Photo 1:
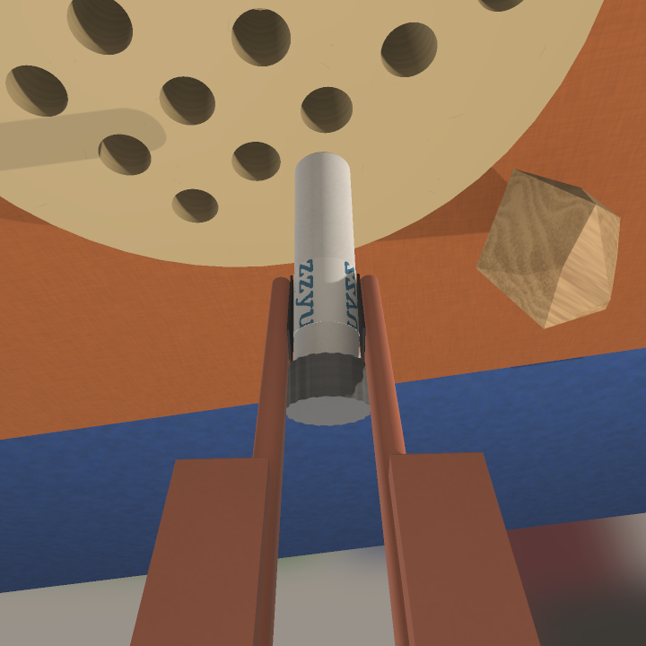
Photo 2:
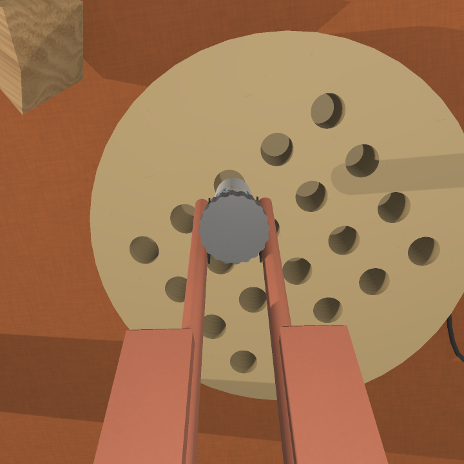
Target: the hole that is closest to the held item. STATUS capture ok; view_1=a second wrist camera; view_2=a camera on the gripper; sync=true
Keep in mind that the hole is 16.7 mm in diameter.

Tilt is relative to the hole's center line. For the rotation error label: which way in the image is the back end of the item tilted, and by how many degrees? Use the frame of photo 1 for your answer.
Left, 4°

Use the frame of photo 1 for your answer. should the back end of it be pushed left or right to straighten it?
right

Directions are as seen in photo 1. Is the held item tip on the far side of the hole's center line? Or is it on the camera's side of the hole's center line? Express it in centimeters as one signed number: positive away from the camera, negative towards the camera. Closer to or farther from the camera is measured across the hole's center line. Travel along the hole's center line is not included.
+0.1

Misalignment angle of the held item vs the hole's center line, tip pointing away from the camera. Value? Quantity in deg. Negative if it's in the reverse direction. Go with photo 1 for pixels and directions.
-6

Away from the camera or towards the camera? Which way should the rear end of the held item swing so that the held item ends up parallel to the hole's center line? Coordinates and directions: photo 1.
Towards

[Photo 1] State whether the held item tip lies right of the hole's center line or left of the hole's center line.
Left

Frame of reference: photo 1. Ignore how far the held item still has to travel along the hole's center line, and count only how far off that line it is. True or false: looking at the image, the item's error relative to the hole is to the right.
False

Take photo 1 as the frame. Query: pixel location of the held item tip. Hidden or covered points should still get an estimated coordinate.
[322, 170]

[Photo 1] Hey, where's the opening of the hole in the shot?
[326, 110]

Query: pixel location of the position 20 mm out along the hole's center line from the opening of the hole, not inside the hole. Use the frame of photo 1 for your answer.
[332, 151]

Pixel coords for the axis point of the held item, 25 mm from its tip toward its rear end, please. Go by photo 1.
[324, 239]

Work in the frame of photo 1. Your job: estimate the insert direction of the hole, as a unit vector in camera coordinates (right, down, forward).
[-0.09, -0.82, 0.57]

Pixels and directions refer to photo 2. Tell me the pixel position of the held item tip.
[233, 195]

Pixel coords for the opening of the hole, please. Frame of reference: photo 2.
[229, 185]

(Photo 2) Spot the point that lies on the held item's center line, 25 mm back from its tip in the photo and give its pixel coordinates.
[233, 203]

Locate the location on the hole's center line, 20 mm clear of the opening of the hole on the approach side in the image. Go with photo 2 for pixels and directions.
[226, 194]

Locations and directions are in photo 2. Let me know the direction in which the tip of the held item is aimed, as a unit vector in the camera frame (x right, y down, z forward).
[0.00, -0.22, 0.98]

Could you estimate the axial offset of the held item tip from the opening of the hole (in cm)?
2.6

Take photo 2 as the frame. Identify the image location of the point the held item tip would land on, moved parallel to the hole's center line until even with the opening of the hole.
[236, 182]

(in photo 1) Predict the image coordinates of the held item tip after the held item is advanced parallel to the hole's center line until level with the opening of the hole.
[315, 115]
